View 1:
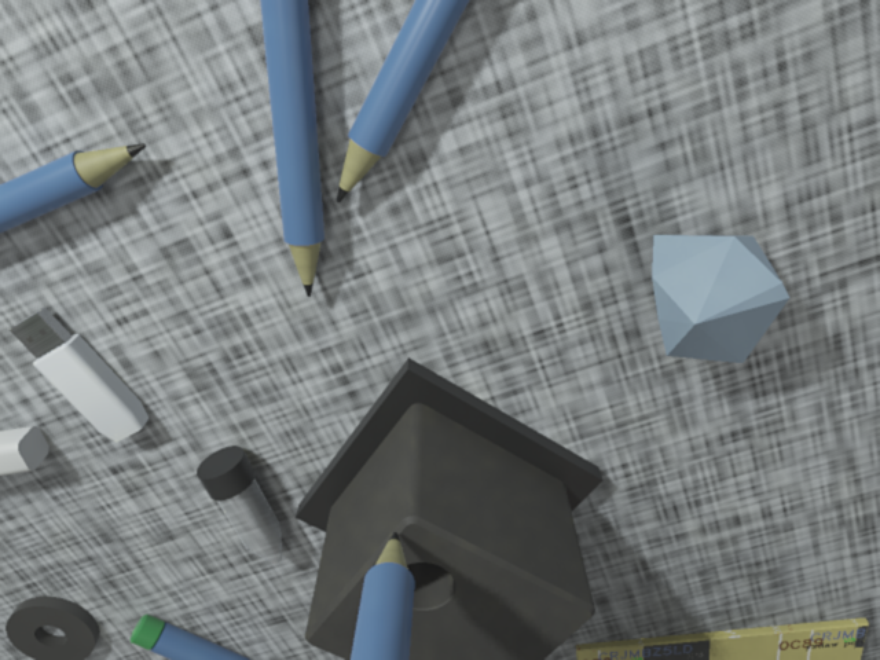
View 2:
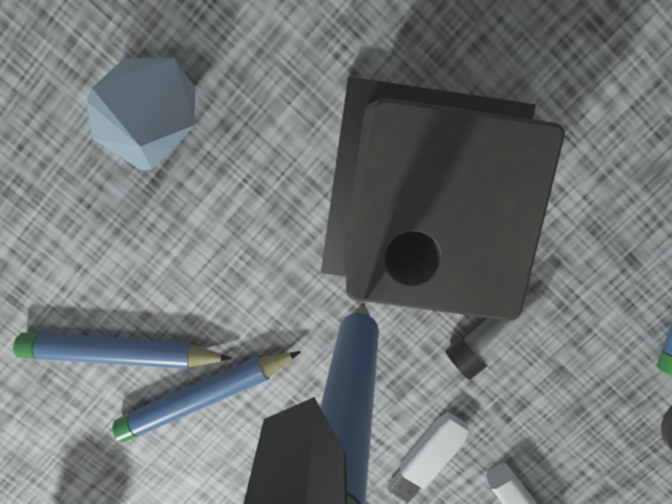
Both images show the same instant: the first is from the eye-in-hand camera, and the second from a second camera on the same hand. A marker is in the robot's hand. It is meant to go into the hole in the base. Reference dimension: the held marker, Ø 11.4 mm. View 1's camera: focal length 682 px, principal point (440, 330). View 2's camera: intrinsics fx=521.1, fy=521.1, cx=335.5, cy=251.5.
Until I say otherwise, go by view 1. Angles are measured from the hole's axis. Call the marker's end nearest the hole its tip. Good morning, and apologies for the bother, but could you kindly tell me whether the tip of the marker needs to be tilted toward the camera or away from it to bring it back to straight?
Toward
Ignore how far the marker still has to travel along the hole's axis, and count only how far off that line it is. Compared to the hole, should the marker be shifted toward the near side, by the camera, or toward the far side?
Toward the far side, 20 mm.
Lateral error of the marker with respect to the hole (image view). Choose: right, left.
Left
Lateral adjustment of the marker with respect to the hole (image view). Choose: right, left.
Right
